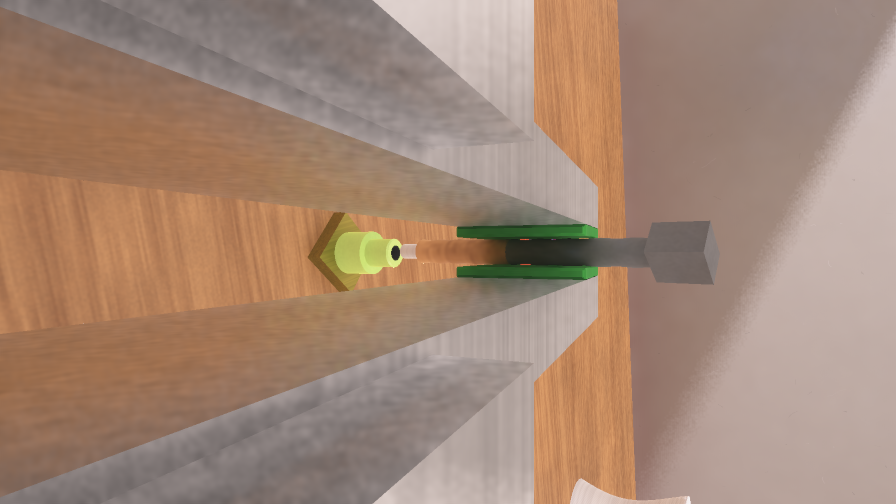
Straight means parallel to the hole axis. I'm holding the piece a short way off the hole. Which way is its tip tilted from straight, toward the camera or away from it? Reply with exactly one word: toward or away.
away
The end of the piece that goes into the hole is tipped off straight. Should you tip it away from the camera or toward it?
toward
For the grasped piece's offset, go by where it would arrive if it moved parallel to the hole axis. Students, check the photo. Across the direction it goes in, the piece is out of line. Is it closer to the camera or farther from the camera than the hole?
Closer
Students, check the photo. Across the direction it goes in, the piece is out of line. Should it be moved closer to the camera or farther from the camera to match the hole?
Farther
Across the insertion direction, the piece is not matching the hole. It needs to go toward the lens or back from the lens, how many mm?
Back from the lens, 3.6 mm.
